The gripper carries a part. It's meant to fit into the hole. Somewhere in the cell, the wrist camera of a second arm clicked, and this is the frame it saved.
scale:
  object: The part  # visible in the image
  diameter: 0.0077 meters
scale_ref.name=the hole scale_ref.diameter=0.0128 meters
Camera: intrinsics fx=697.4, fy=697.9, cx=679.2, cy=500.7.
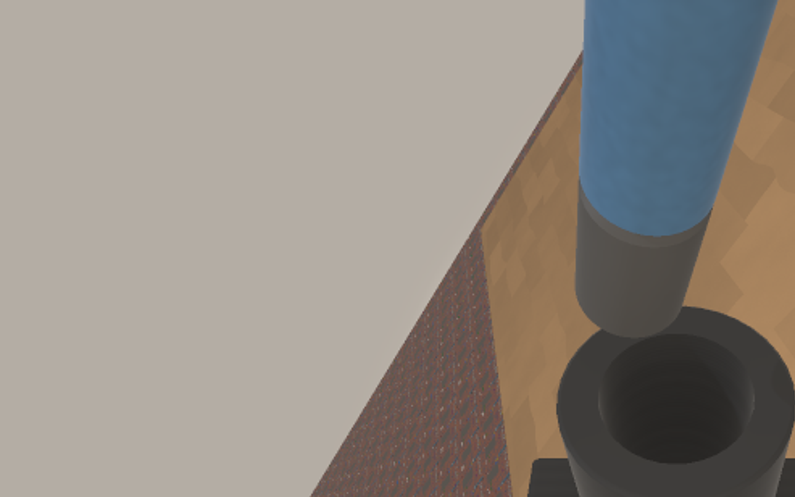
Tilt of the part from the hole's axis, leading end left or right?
left
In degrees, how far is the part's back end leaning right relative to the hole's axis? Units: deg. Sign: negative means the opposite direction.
+9
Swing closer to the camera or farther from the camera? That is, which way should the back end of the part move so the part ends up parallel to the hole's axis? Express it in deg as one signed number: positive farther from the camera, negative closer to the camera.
+11
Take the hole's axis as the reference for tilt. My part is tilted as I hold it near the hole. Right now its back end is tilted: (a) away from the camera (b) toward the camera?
b
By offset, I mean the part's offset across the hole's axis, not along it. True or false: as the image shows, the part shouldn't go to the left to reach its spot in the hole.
True
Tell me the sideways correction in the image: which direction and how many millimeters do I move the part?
Right, 3 mm
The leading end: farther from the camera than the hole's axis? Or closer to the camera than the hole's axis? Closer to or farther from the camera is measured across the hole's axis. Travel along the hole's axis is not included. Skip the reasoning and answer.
farther
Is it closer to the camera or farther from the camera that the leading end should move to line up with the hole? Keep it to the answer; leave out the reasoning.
closer
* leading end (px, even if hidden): [628, 295]
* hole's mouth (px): [676, 395]
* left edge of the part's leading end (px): [588, 294]
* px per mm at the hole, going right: 12.2
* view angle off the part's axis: 32 degrees
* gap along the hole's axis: 9 mm
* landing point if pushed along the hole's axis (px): [636, 372]
